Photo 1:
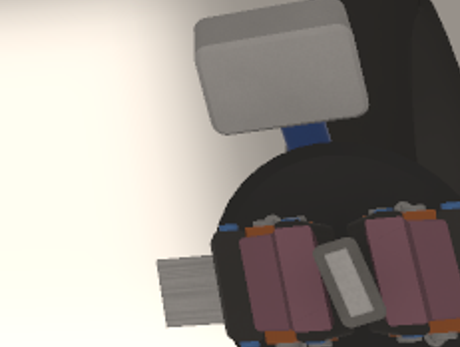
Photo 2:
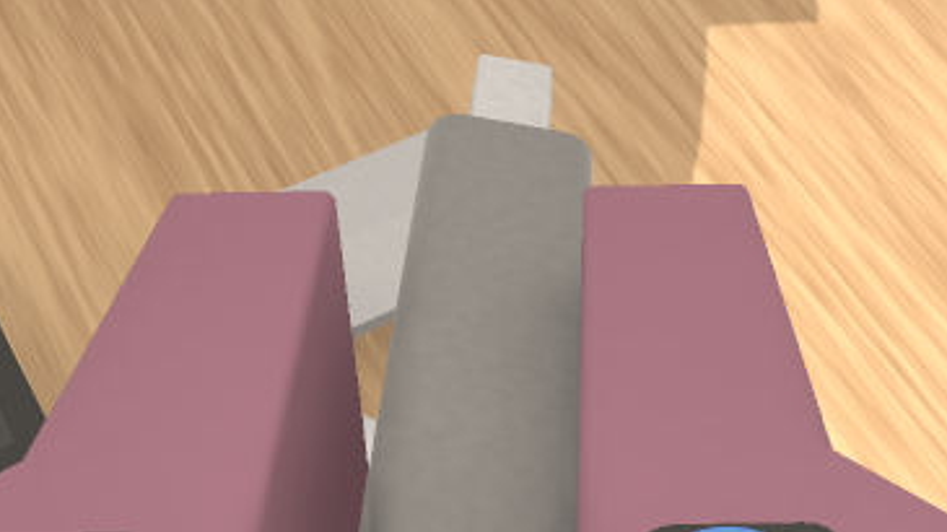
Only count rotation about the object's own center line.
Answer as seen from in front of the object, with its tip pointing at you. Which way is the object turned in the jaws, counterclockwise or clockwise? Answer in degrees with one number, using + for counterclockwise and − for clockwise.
12

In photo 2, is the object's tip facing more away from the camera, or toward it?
Away
